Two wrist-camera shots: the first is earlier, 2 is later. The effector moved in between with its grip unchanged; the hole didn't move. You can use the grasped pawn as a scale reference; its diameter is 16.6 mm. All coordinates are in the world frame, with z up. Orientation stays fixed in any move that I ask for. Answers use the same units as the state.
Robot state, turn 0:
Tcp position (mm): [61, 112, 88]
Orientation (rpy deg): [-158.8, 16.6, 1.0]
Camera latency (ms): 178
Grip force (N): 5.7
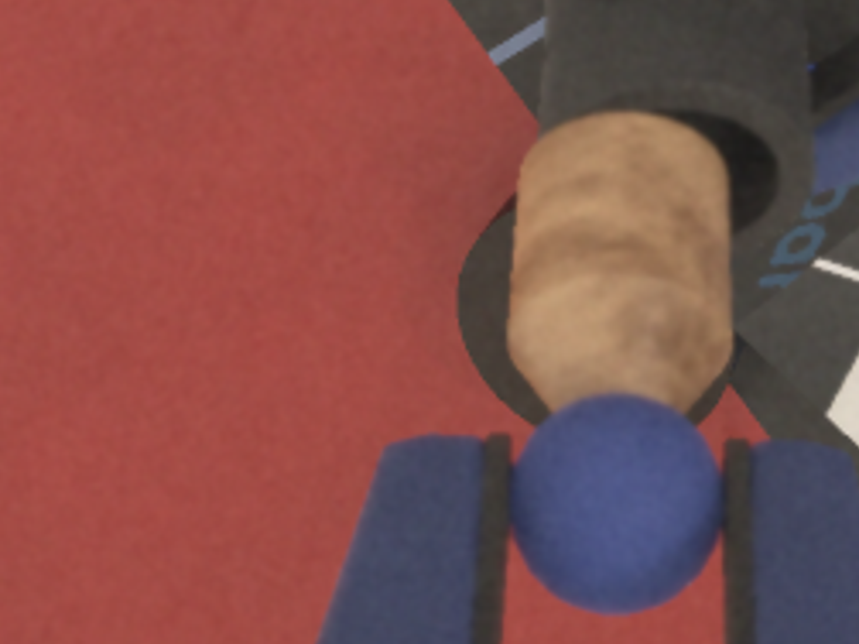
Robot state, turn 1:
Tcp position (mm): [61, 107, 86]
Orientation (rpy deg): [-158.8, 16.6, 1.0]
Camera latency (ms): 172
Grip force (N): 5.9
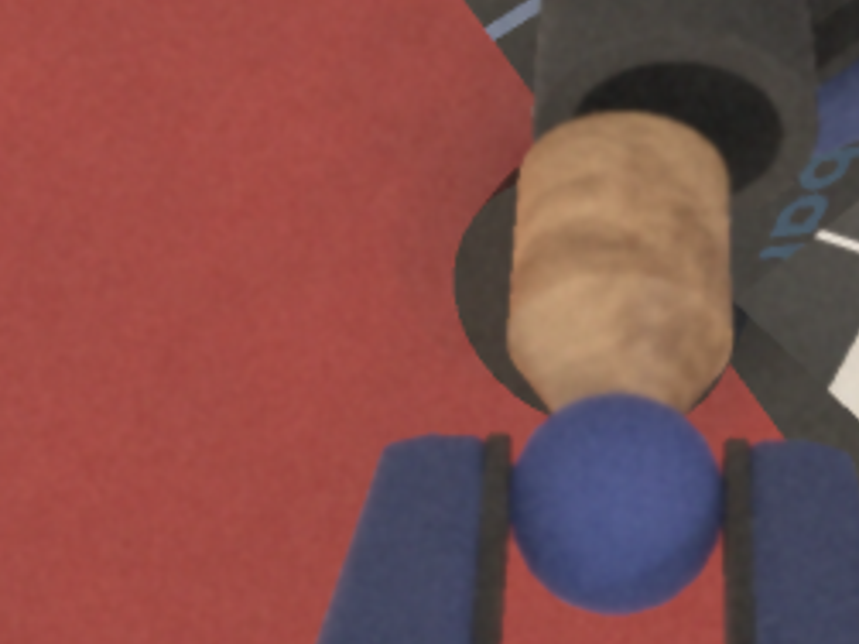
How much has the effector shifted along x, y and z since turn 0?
[0, -5, -2]

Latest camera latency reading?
172 ms

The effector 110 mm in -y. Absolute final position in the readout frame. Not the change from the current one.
[61, -3, 86]
